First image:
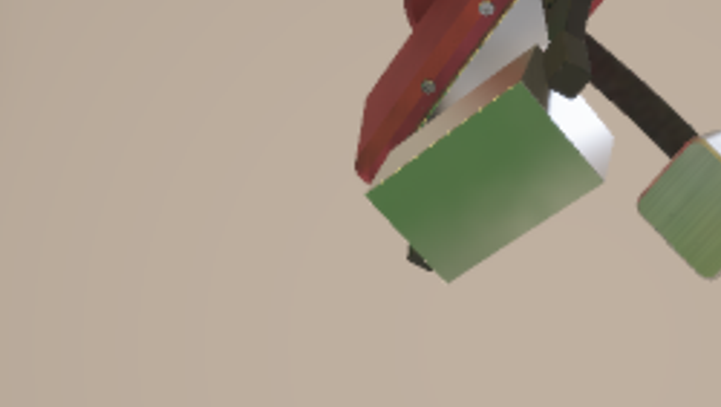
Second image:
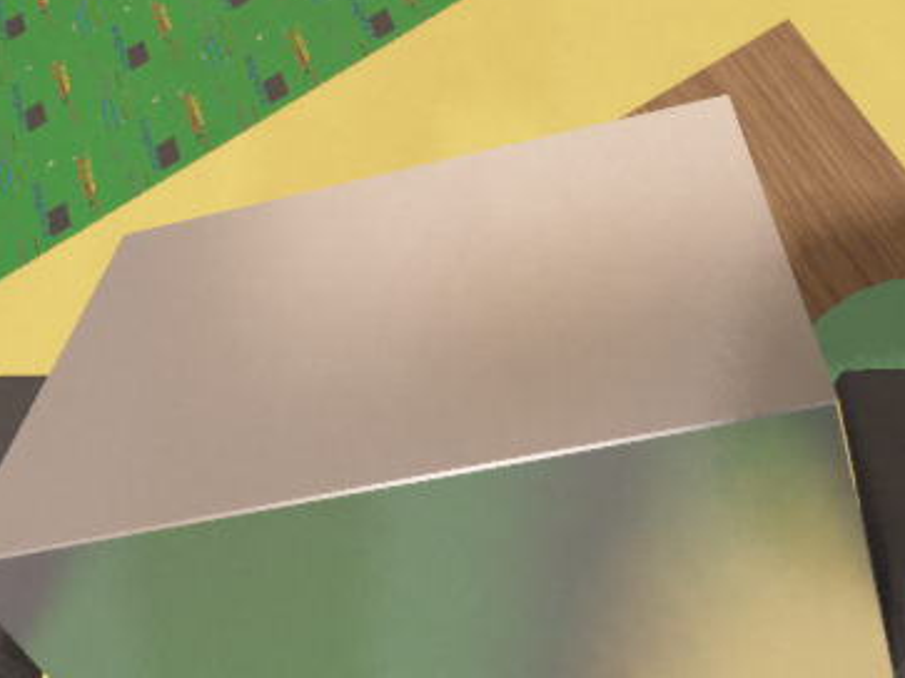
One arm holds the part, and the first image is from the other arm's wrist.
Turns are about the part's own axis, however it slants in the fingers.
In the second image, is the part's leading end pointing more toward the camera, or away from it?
away

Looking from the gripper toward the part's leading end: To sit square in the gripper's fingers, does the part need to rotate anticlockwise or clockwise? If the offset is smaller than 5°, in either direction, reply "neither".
clockwise
